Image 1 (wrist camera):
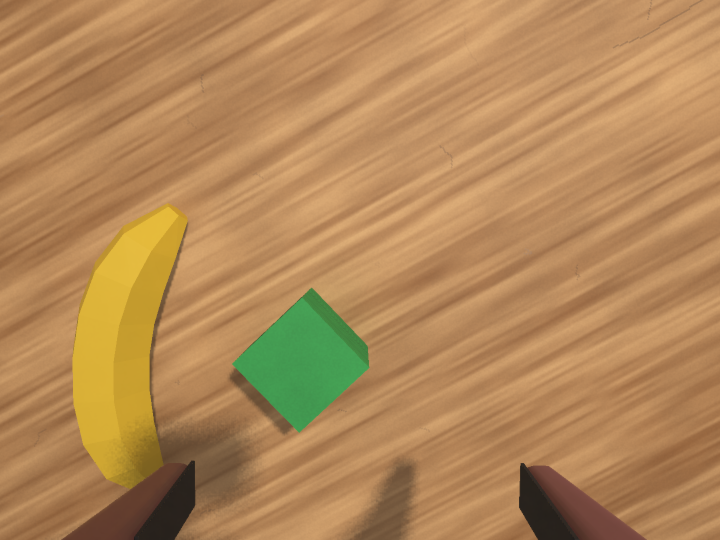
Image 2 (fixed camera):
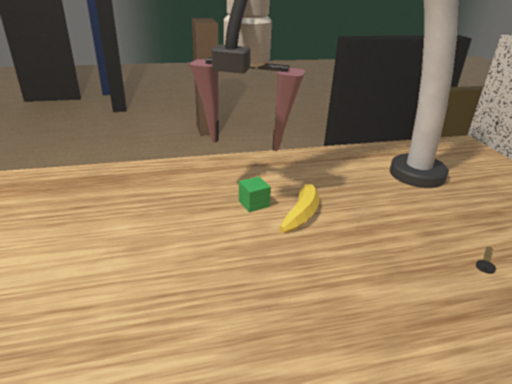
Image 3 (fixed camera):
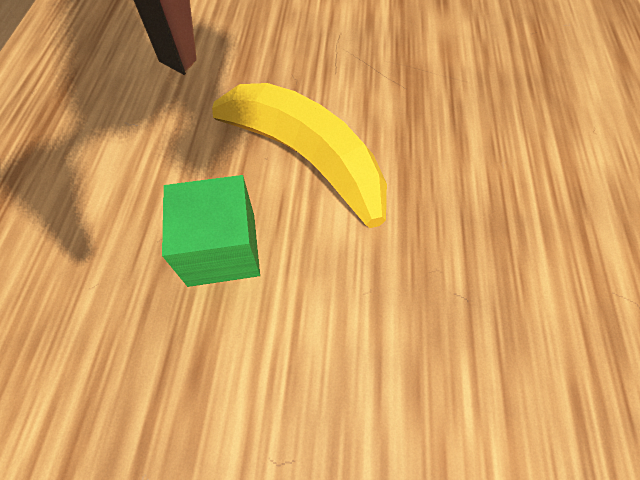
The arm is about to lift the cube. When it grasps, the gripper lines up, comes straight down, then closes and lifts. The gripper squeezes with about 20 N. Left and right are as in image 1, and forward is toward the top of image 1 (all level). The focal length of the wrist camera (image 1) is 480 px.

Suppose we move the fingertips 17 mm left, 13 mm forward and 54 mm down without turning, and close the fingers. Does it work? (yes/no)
yes
